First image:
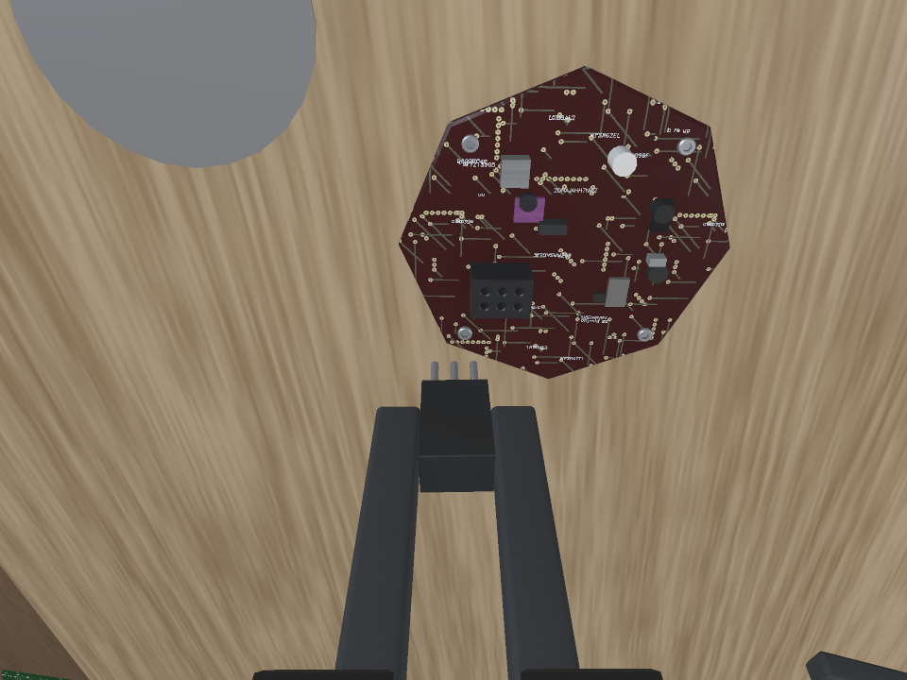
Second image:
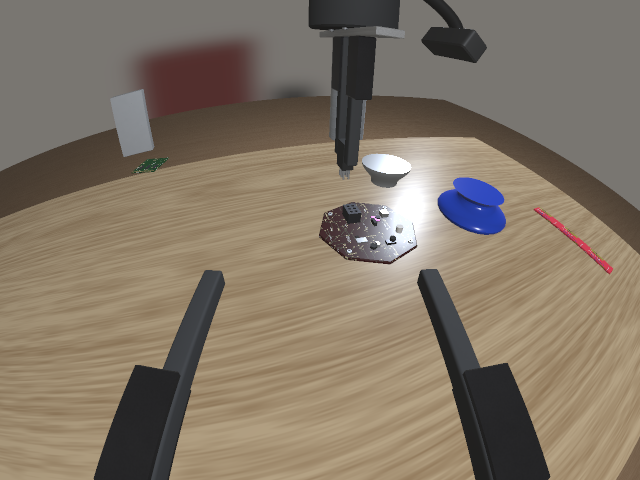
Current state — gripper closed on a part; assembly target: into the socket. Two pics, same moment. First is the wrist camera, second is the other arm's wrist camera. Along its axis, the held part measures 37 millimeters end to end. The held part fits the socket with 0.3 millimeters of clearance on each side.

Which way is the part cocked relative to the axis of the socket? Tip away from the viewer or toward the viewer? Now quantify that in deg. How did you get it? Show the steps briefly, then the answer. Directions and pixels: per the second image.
If it were straight, the part would be seen about 64° from end-on
It's seen about 64° from end-on
Its tail end leans 64 - 64 = 0°
Answer: 0°
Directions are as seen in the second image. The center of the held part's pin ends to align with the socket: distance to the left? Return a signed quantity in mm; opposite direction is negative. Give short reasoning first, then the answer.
Tip at (344, 176), socket at (352, 208)
Gap along the axis ≈ 28.9 mm
Pushed straight in, it lands at (342, 201)
Its miss has a component of 10.5 px to the left
Scale that way ≈ 0.98 px/mm
Offset = 10.5 / 0.98 = 10.7 mm
Answer: -10.7
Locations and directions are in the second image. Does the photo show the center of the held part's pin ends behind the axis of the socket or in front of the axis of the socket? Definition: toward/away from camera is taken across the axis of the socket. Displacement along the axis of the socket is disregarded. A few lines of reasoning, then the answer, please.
The second image: tip at (344, 176), socket at (352, 208)
The first image: tip at (454, 371), socket at (501, 299)
Let g be the gap along the axis, d the offset away from the second image's camera, and s the offset to the right in the second image
s ≈ -10.7 mm
In the second image it looks 30.3 mm out along the axis: 0.85 g + 0.53 d + 0.01 s = 30.3
In the first image it looks -15.2 mm across the axis (right is positive): -0.85 d + 0.53 s = -15.2
Solving: g = 28.8 mm, d = 11.2 mm
Answer: Behind
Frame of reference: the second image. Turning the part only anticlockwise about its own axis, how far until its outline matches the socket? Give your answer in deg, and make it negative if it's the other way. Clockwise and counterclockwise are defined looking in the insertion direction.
-1
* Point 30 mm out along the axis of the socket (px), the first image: (510, 356)
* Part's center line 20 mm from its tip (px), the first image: (455, 421)
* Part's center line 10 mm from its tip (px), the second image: (344, 167)
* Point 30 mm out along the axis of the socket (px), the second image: (354, 182)
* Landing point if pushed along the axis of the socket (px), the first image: (453, 315)
